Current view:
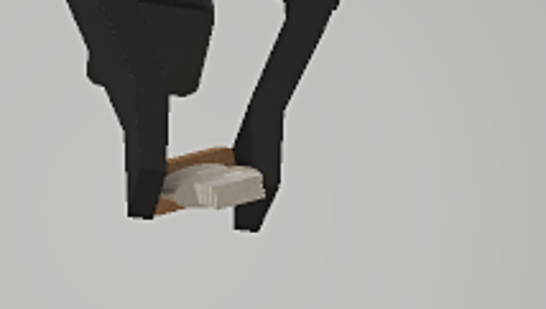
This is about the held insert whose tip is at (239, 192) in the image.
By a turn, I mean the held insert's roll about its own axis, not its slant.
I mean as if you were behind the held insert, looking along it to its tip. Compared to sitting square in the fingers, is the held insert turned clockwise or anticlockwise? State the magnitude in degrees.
Clockwise, 22 degrees
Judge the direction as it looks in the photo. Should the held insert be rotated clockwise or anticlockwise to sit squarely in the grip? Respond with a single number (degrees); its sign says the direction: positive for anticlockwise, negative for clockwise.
-22
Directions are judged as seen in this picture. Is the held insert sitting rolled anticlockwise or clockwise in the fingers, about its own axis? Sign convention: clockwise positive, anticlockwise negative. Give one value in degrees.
-22
